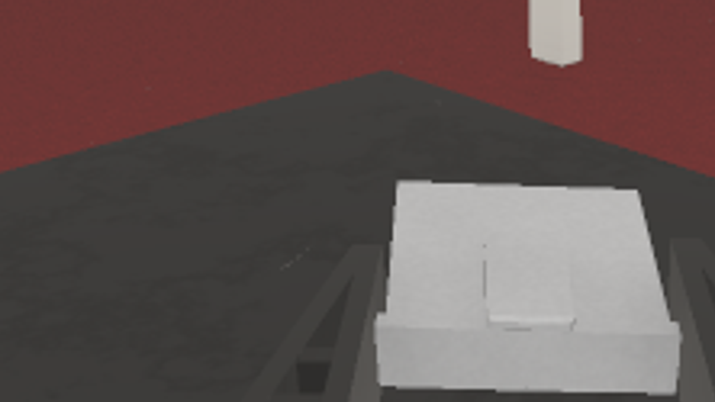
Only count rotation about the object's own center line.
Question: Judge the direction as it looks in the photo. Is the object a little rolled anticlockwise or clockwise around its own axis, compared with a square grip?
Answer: Clockwise
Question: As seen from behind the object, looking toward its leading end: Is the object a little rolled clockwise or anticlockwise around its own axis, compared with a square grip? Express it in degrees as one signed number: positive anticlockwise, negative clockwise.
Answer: -4.2
